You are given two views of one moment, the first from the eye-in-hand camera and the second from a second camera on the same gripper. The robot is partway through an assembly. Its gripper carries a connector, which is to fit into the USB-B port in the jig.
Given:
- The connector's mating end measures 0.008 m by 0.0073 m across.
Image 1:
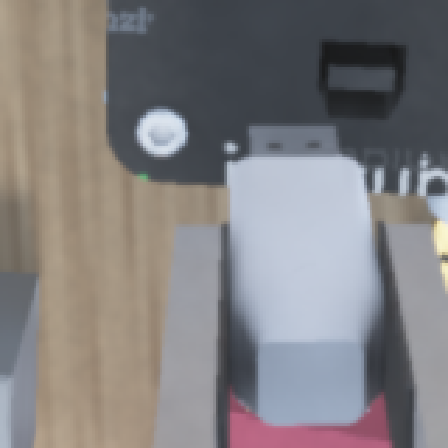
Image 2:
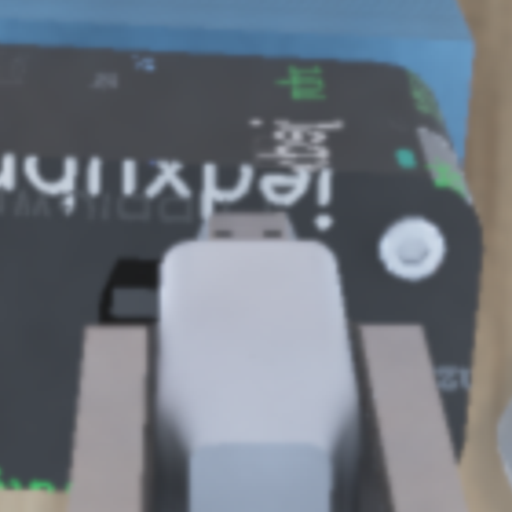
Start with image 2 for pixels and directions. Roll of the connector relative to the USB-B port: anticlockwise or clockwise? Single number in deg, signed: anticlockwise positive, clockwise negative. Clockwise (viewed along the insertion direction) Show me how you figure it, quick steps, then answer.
Across its tip, its midline runs from (191, 261) to (301, 260)
Matched to the USB-B port, that would run from (191, 258) to (301, 263)
So it's rolled about 3° anticlockwise
Final answer: 3

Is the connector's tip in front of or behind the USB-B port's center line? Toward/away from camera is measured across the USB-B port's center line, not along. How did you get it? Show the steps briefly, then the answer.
Image 2: tip at (246, 260), USB-B port at (154, 307)
Image 1: tip at (292, 161), USB-B port at (361, 81)
Let g be the gap along the axis, d the offset away from image 2's camera, and s the offset to the right in image 2
s ≈ 6.9 mm
In image 2 it looks -3.6 mm out along the axis: 0.34 g + 0.94 d - 0.05 s = -3.6
In image 1 it looks 6.2 mm out along the axis: 0.28 g - 0.94 d - 0.18 s = 6.2
Solving: g = 6.8 mm, d = -5.9 mm
Final answer: in front

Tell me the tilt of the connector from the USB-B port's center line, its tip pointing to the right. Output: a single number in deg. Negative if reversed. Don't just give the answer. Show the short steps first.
Tip at (246, 260)
30 mm back along its center line: (254, 400)
If it were straight, that would be at (258, 416)
The difference has a component of 3.6 px to the left
At about 16.2 px/mm, that's 3.6 / 16.2 = 0.2 mm
Its back end leans asin(0.2 / 30) = 0° that way
Final answer: 0

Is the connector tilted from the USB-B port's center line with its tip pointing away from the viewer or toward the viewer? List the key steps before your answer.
Tip at (246, 260)
30 mm back along its center line: (254, 400)
If it were straight, that would be at (258, 416)
The difference has a component of 16.0 px toward the viewer
At about 15.02 px/mm, that's 16.0 / 15.02 = 1.1 mm
Its back end leans asin(1.1 / 30) = 2° that way, so its tip points away from the viewer
Final answer: away
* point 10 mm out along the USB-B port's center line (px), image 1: (367, 111)
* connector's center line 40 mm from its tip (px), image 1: (307, 344)
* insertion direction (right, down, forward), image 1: [-0.01, -0.37, 0.93]
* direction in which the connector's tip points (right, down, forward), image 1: [-0.02, -0.40, 0.92]
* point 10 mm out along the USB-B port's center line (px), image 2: (153, 354)
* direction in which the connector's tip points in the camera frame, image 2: [0.00, -0.33, 0.94]
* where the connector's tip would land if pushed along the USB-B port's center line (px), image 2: (244, 232)
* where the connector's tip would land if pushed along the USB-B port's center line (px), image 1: (290, 140)

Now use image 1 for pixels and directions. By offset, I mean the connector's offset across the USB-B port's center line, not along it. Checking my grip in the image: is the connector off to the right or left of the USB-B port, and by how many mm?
Left, 7.5 mm

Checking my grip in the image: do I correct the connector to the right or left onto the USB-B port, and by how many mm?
Right, 7.5 mm
